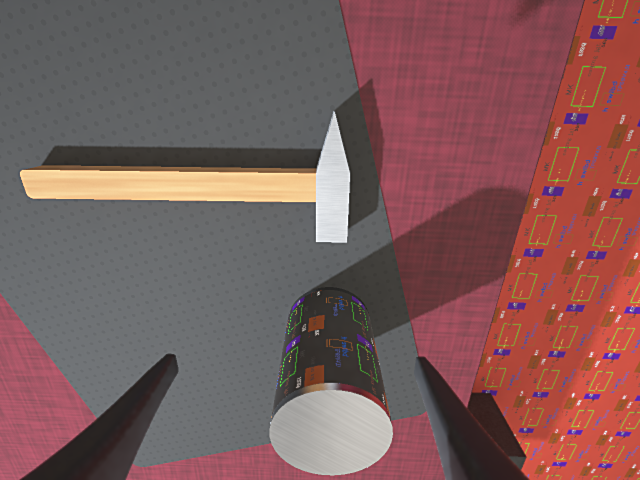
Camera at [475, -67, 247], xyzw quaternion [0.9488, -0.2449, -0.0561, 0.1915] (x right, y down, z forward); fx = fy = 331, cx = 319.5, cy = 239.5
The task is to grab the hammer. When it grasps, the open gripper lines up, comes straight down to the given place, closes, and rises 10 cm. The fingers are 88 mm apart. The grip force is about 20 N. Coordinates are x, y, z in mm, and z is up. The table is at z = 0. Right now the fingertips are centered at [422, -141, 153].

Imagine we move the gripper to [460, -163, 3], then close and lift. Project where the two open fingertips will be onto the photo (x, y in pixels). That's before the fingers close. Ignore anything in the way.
[310, 225] and [422, 226]

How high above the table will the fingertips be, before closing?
3 mm

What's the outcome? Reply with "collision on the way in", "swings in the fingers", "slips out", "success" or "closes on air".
slips out
